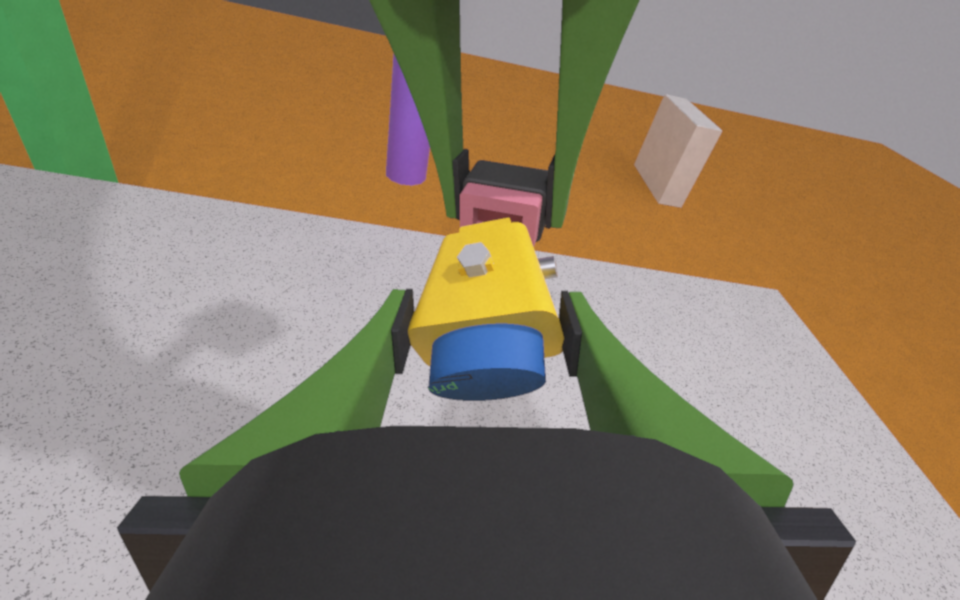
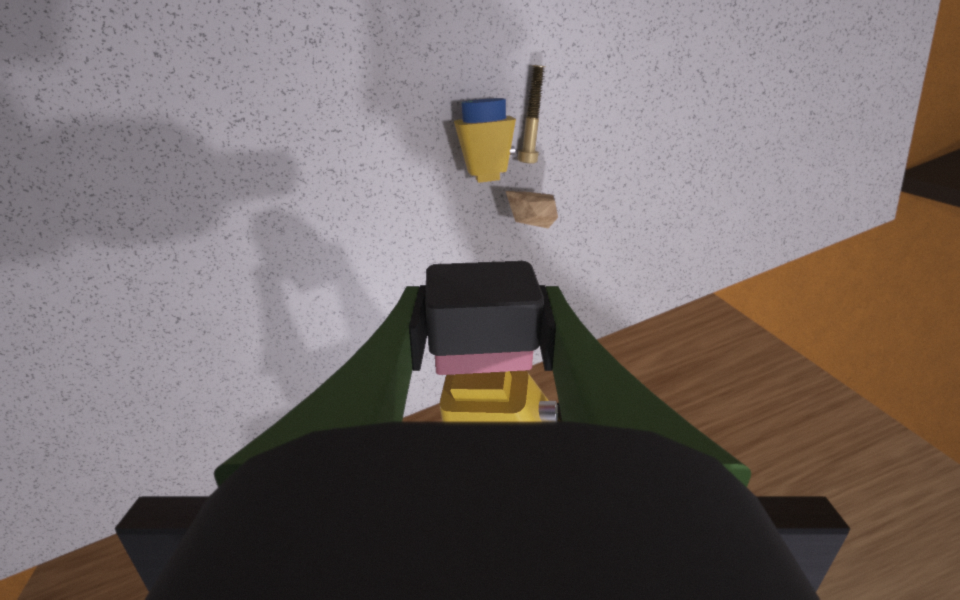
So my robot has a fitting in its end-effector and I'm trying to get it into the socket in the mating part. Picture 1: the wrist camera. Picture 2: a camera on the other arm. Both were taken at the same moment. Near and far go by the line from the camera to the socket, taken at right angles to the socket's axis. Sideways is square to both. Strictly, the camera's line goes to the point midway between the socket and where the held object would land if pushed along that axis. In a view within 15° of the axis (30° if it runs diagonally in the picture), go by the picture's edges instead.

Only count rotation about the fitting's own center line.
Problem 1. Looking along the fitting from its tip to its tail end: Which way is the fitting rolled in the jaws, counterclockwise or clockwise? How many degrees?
clockwise, 16°
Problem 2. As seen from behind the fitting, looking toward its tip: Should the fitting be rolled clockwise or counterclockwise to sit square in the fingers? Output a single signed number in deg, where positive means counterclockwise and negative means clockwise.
-16
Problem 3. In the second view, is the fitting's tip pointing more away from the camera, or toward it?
toward
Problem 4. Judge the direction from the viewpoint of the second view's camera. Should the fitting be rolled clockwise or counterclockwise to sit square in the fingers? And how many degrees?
counterclockwise, 16°
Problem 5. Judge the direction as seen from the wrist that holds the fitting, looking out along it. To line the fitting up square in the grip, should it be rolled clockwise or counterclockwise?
clockwise
